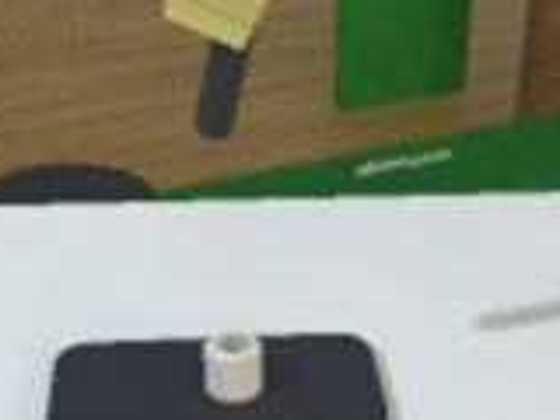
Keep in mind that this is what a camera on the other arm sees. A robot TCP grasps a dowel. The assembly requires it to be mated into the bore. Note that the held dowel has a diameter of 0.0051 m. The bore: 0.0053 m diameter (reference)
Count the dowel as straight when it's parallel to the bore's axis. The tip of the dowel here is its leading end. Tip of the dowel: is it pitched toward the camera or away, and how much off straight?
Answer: Away, 10°
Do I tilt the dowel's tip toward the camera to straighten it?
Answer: Yes.
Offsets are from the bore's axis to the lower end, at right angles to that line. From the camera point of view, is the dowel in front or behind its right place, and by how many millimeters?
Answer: In front, 3 mm
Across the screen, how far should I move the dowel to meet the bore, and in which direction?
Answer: 2 mm to the right
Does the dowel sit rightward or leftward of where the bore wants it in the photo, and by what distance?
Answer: Leftward, 2 mm
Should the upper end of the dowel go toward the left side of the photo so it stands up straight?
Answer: Yes
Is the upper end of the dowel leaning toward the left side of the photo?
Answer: No
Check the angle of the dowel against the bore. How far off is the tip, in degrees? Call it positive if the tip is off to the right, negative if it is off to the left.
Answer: -12°
